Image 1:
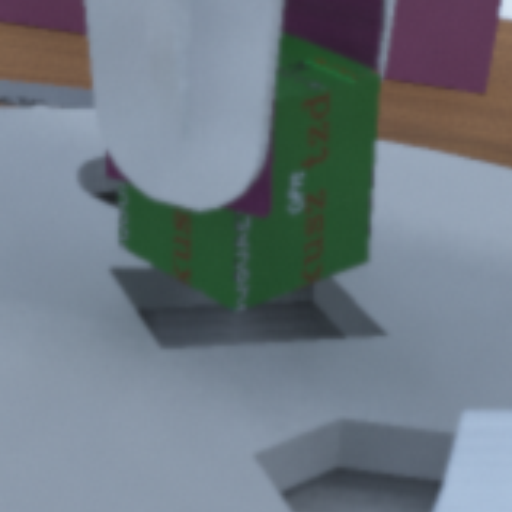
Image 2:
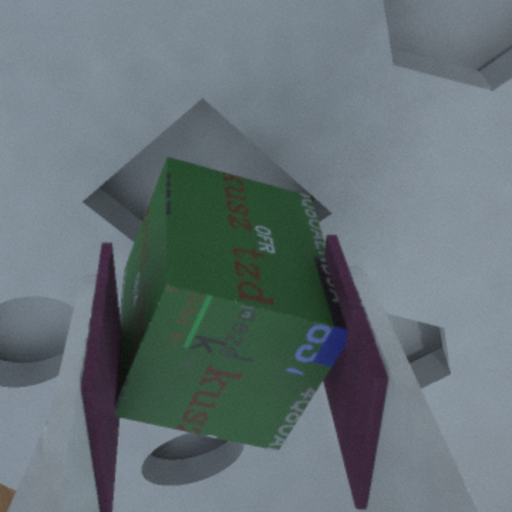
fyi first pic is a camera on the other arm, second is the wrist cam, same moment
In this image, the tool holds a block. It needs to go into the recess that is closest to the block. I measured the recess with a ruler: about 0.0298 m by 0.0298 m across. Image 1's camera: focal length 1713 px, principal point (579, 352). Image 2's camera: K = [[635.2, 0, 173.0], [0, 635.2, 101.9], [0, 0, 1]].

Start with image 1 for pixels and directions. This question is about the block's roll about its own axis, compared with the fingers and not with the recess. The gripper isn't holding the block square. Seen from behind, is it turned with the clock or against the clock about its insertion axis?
It's turned with the clock.
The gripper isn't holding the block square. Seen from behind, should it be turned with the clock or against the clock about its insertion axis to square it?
It should be turned against the clock.
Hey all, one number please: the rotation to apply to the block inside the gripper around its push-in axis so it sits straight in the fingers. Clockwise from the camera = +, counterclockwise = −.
-20°
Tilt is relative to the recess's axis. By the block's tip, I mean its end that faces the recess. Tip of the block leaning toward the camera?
No
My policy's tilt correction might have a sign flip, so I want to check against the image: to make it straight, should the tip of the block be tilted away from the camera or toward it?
The tip should be tilted toward the camera.
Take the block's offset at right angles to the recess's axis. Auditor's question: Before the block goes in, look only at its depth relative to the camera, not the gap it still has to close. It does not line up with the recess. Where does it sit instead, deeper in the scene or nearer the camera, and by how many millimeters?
Nearer the camera, 2.1 mm
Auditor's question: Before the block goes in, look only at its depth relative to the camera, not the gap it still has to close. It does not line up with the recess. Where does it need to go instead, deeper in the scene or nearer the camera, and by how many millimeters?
Deeper in the scene, 2.1 mm
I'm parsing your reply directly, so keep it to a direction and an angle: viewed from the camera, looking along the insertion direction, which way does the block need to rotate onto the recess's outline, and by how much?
clockwise 25°
